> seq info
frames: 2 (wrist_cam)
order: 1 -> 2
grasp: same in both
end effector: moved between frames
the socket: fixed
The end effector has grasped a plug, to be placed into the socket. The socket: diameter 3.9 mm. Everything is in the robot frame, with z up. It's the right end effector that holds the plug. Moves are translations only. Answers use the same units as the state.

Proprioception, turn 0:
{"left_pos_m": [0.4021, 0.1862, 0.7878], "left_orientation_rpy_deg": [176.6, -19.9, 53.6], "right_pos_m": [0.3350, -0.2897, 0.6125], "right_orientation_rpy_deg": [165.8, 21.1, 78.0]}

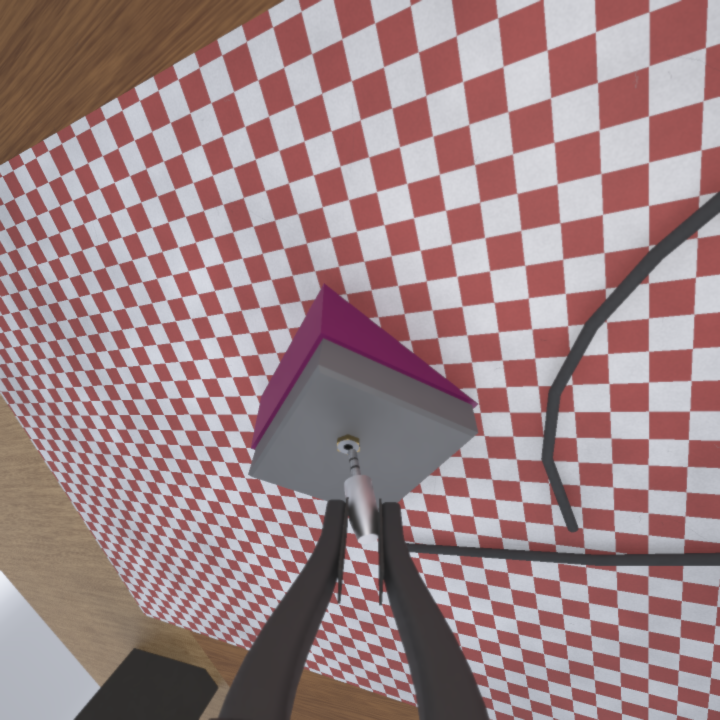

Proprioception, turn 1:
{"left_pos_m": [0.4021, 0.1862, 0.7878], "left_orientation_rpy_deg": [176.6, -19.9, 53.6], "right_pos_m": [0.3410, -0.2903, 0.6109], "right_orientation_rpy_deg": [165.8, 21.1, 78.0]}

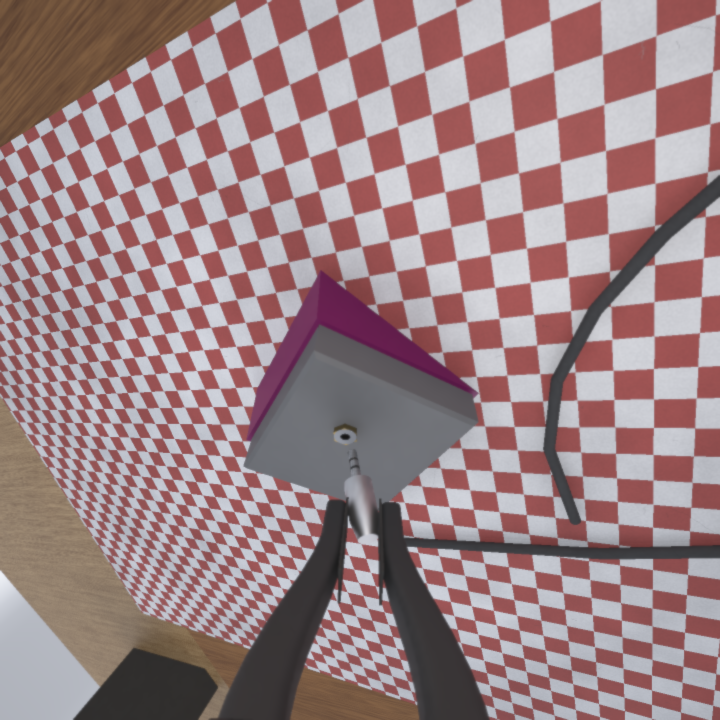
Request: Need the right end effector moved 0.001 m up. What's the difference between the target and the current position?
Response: [0.0000, 0.0000, 0.0010]

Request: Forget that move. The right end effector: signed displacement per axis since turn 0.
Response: [0.0060, -0.0006, -0.0016]
